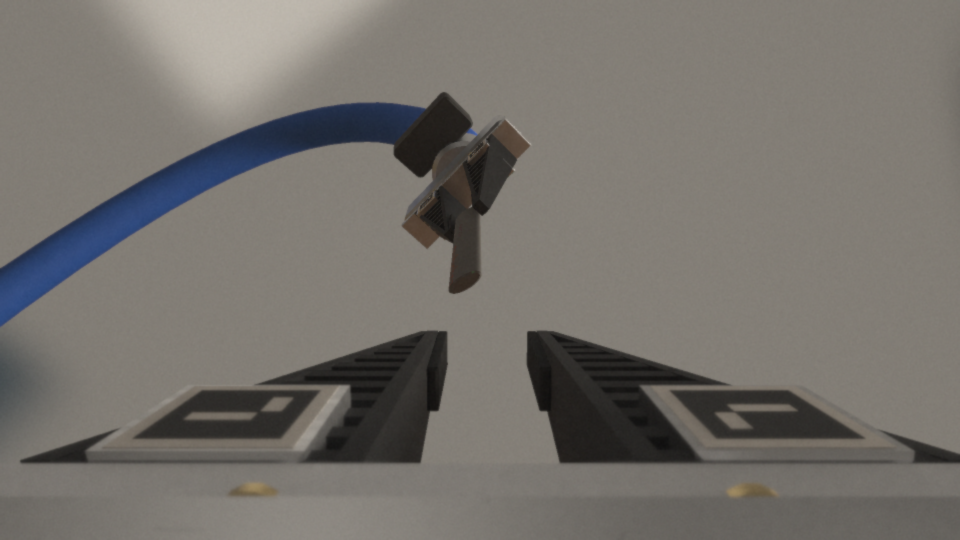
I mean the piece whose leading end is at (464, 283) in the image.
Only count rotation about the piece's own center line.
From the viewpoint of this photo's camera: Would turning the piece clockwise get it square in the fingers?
no

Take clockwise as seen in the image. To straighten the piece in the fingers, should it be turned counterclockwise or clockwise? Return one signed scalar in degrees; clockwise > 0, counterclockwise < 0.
-11

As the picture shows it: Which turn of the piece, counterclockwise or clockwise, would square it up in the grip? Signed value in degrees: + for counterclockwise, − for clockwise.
+11

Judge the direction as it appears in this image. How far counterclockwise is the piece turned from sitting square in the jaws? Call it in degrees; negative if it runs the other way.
-11
